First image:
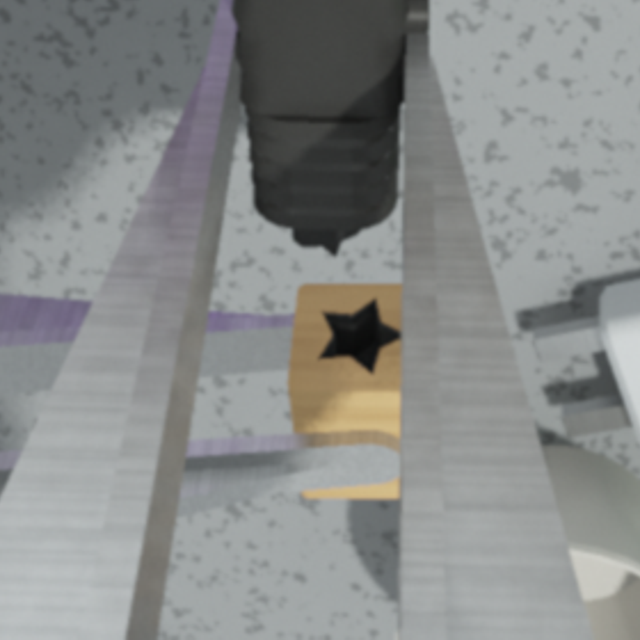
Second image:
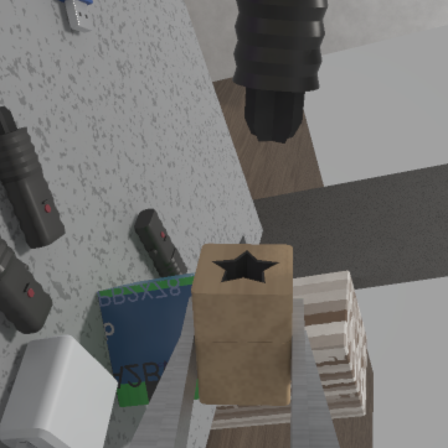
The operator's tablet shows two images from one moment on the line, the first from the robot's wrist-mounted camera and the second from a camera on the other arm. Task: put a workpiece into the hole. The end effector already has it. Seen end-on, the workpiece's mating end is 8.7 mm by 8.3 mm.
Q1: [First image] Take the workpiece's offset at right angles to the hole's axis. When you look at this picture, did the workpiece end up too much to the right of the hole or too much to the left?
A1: left
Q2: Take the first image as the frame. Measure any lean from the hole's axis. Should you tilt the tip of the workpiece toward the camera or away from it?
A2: toward
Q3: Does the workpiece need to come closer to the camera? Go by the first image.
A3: No.
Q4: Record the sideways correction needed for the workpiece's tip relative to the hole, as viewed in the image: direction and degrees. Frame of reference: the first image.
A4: Right, 2°
